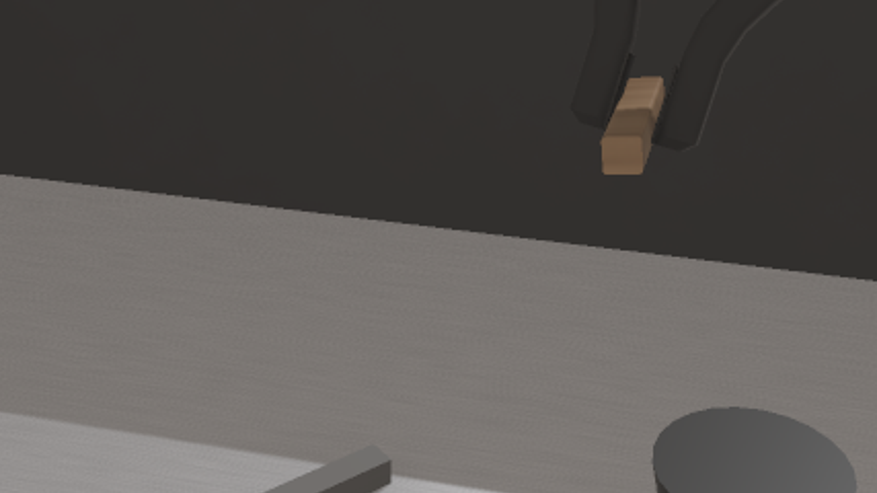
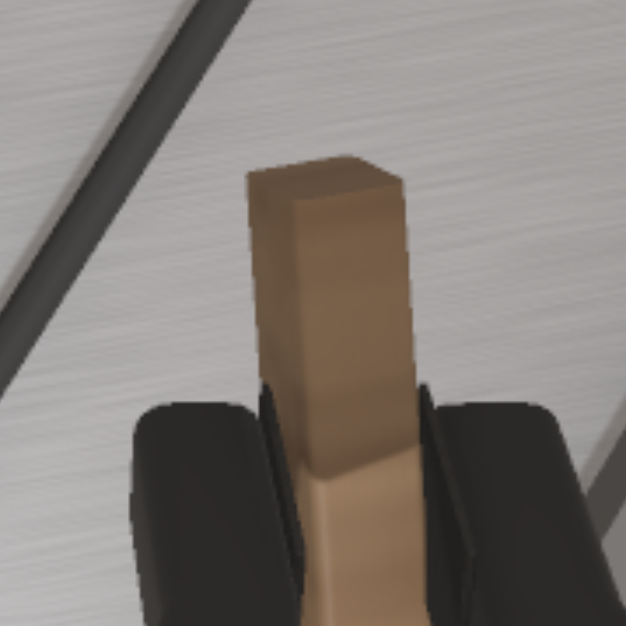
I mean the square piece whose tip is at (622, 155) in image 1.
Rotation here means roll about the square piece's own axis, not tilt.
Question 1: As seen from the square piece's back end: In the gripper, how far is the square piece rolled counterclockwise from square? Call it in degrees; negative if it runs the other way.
-17
